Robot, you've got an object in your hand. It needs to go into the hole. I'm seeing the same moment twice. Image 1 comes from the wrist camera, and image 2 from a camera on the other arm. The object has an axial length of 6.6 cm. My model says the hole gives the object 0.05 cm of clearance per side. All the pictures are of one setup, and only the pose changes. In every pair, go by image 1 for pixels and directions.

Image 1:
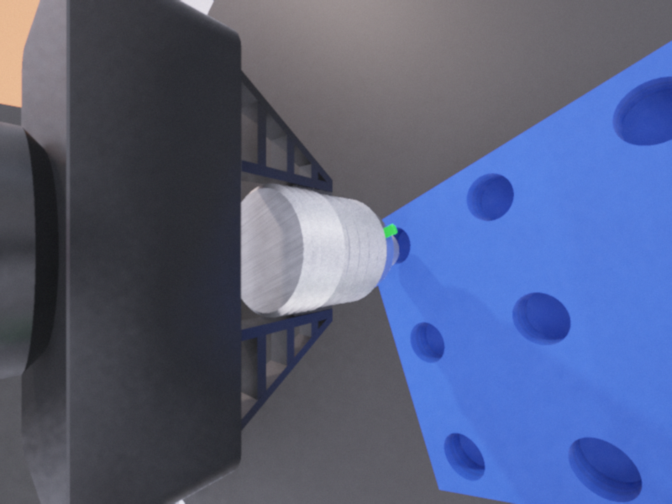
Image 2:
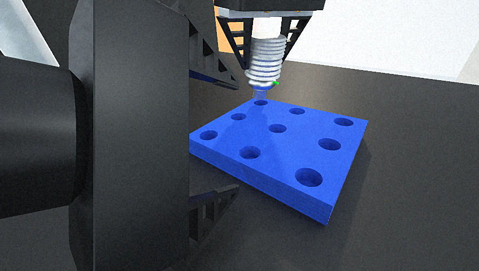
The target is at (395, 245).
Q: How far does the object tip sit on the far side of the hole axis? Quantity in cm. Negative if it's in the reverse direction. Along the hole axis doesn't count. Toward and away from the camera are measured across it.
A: 0.02
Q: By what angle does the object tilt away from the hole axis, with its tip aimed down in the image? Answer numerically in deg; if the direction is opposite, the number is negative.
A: 1
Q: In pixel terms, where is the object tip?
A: (384, 250)

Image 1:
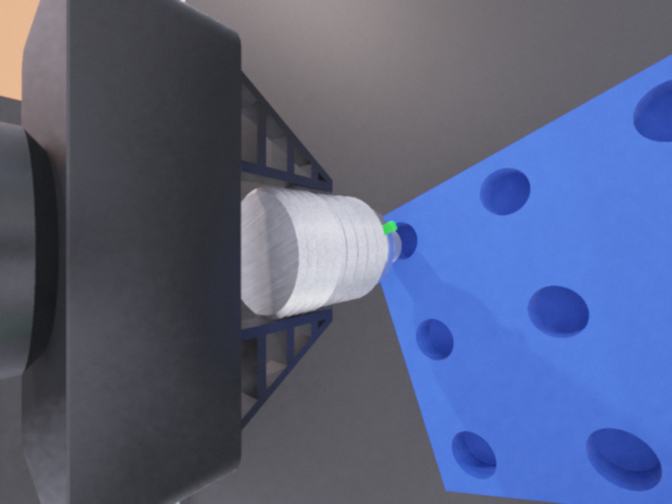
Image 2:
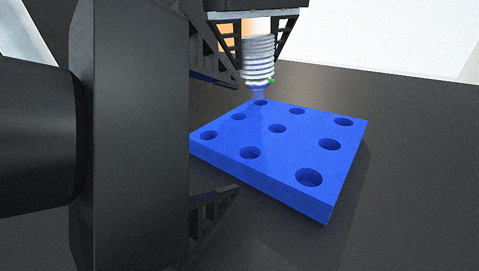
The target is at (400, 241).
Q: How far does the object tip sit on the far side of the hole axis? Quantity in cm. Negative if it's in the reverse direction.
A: 0.29
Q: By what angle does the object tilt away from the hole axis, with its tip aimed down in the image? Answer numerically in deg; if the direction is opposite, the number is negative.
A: -3
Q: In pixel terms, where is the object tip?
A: (386, 245)

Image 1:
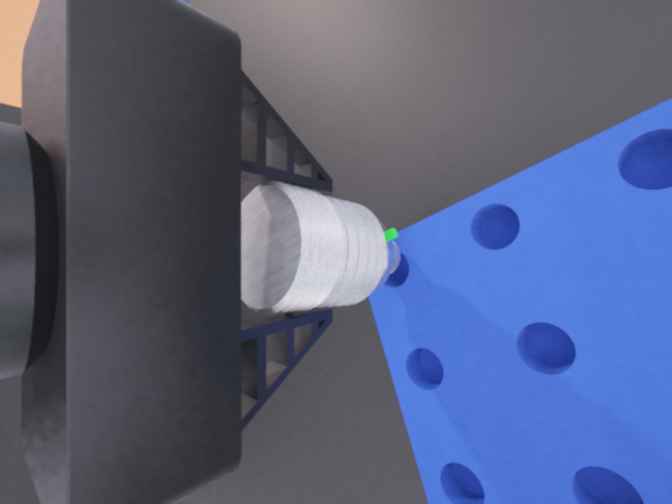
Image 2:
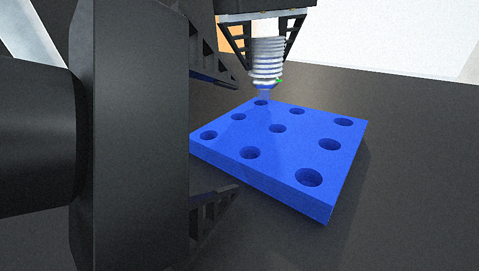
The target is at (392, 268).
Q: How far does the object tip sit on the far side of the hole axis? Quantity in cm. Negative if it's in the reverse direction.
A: 0.04
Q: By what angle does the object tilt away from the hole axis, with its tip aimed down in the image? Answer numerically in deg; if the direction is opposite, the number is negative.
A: 2
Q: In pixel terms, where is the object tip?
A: (385, 256)

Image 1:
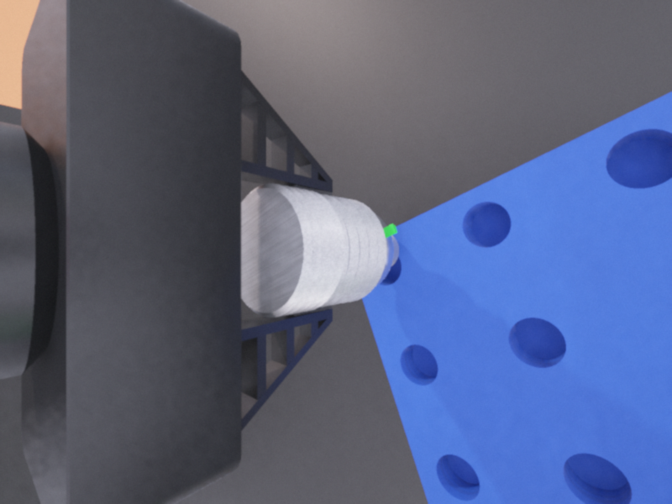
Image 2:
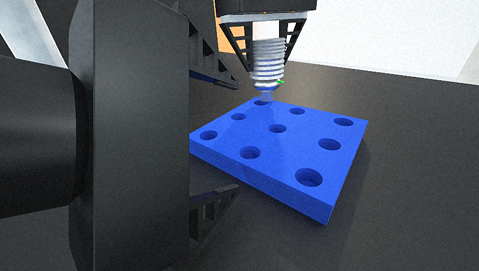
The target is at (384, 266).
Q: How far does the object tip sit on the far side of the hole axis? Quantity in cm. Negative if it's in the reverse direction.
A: -0.19
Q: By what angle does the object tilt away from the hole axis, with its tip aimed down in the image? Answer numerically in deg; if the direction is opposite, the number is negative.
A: 1
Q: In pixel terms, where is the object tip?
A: (384, 250)

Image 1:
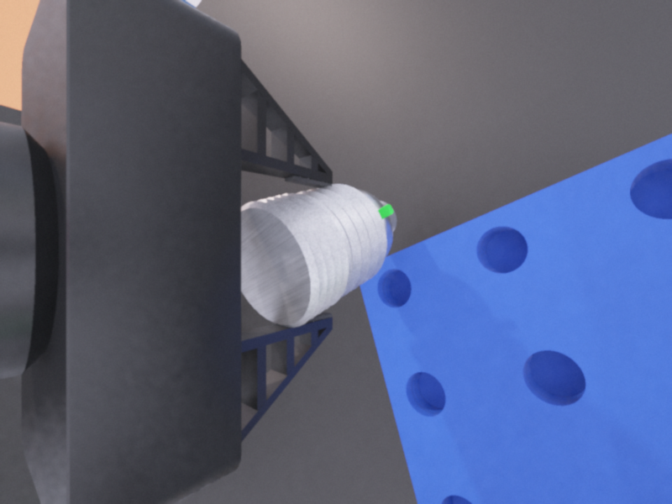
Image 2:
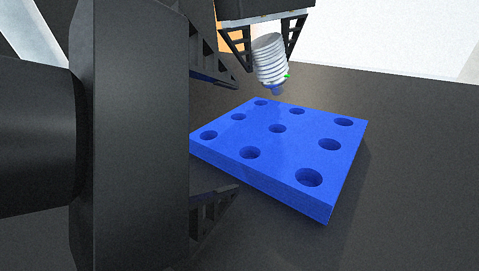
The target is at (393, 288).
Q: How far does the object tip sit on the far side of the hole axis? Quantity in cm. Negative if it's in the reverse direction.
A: 0.75
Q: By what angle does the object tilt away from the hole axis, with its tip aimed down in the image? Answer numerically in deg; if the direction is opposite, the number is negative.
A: -21
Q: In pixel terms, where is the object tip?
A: (381, 218)
